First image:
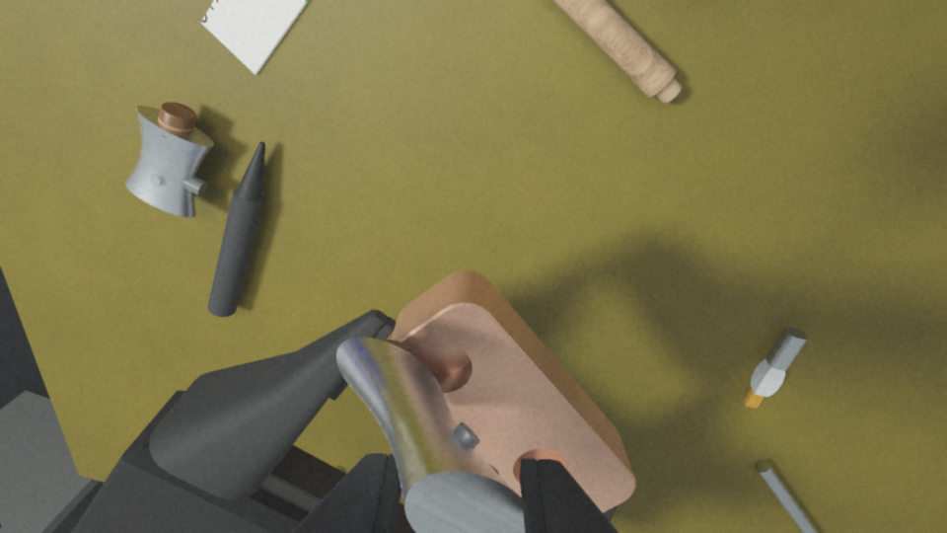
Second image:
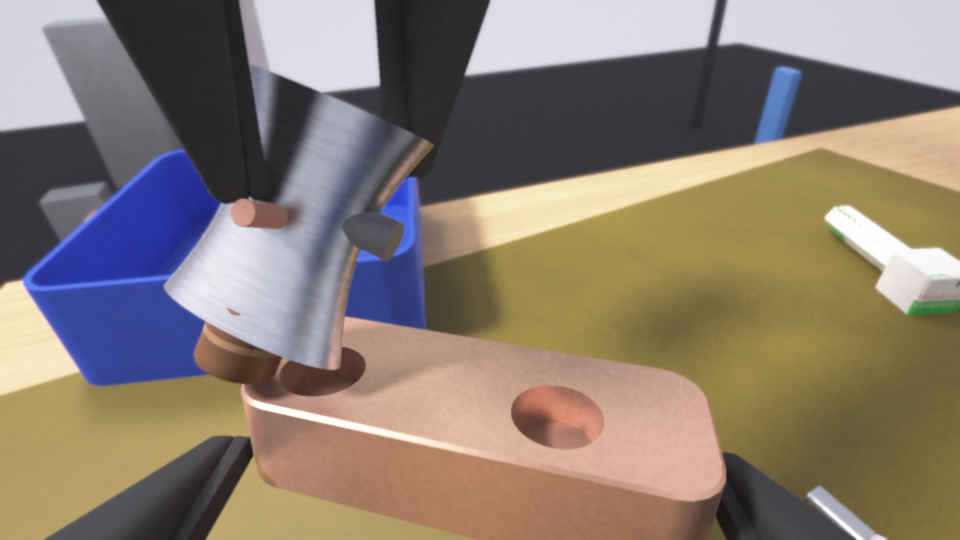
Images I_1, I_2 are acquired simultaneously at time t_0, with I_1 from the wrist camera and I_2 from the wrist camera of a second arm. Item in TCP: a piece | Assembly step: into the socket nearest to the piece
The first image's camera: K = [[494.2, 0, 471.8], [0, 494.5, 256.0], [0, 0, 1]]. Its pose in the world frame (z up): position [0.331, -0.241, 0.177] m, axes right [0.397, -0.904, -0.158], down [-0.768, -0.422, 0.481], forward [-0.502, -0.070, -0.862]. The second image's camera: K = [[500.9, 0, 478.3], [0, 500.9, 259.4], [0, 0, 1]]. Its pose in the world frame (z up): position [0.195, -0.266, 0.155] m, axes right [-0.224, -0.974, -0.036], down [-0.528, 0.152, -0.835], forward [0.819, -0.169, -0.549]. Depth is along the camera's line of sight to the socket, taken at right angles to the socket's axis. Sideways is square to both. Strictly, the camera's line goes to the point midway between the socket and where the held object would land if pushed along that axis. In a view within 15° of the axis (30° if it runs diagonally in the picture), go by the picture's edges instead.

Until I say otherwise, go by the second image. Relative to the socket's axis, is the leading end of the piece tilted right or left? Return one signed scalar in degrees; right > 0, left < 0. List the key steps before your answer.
Leading end at [235, 365]
30 mm back along its center line: [310, 178]
If it were straight, that would be at [194, 165]
The difference has a component of 112.9 px right
At about 8.11 px/mm, that's 112.9 / 8.11 = 13.9 mm
Its rear end leans asin(13.9 / 30) = 28° that way, so its leading end points left
=> -28

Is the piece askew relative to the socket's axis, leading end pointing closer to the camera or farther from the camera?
closer

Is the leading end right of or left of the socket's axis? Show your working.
Leading end at [235, 365], socket at [323, 369]
Gap along the axis ≈ 3.4 mm
Pushed straight in, it lands at [239, 384]
Its miss has a component of 85.7 px left
Scale that way ≈ 7.01 px/mm
Offset = 85.7 / 7.01 = 12.2 mm
=> left
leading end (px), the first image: [383, 363]
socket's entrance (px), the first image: [441, 368]
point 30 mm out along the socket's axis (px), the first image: [429, 482]
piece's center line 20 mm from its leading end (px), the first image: [420, 424]
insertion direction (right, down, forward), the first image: [0.01, -0.40, 0.92]
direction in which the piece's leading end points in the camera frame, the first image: [-0.47, -0.36, 0.81]
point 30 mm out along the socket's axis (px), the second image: [301, 185]
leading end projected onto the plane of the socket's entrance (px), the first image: [386, 353]

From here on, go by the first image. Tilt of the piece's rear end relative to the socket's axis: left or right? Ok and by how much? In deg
28 deg right

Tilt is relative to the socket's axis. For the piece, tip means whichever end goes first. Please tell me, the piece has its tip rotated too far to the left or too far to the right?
Too far to the left.
